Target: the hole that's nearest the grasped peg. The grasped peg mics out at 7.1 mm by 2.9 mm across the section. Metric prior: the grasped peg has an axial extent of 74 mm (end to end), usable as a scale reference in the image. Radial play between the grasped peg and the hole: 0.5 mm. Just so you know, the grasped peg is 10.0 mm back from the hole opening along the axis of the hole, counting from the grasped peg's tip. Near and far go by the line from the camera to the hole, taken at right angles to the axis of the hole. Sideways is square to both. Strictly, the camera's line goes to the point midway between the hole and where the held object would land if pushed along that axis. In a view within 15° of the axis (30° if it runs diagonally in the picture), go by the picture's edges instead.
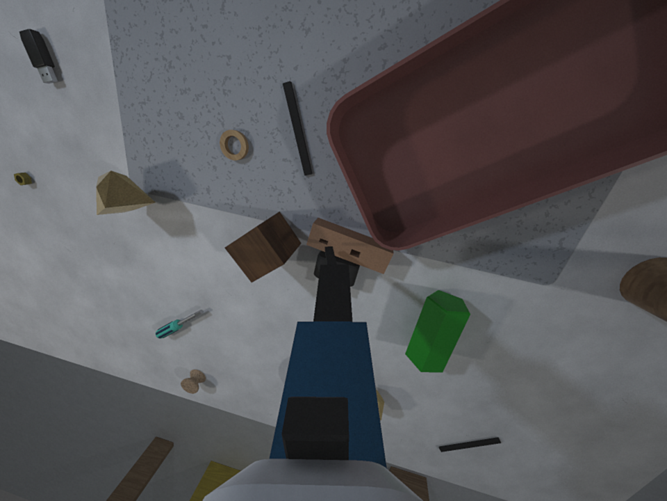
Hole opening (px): [323, 241]
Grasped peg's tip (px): [328, 247]
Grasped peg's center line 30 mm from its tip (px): [331, 262]
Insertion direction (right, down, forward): [0.18, -0.38, 0.91]
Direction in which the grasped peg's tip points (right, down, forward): [-0.08, -0.40, 0.91]
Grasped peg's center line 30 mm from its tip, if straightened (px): [321, 261]
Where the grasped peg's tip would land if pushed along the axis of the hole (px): [330, 243]
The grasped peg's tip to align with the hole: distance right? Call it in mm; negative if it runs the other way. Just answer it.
-7
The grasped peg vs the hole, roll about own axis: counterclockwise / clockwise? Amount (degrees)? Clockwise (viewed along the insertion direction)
Hard to tell from this view: somewhere between 8° counterclockwise and 41° counterclockwise. A closer look or another angle would help.
